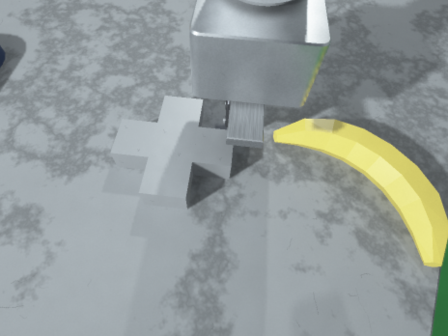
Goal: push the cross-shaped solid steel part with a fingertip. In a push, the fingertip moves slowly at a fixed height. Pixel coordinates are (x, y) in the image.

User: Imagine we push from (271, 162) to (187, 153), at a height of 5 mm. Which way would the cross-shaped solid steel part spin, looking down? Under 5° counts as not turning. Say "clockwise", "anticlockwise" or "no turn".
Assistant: no turn
